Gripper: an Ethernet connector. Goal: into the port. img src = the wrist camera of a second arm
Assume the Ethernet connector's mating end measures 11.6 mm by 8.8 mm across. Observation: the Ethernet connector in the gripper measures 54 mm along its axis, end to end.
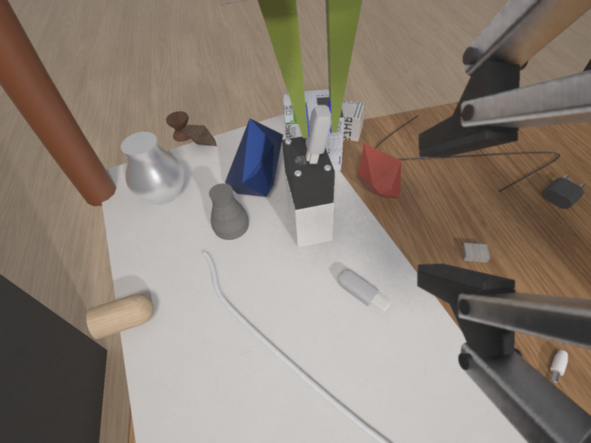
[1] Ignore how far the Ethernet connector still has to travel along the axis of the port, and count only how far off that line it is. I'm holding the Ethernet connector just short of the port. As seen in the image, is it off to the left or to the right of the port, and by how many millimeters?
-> To the right, 9.8 mm
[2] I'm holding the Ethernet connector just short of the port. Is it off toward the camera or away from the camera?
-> It's off toward the camera.
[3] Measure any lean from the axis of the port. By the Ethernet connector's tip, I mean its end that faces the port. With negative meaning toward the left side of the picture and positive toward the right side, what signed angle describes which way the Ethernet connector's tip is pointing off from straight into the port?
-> -10°
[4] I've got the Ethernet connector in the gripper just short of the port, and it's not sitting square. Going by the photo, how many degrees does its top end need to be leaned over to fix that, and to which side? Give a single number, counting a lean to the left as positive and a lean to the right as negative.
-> 10°
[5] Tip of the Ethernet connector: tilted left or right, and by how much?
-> Left by 10°
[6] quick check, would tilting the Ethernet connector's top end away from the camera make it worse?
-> no
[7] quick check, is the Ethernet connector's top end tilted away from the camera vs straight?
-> no
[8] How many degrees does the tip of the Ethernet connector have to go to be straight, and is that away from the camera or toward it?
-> 4°, toward the camera
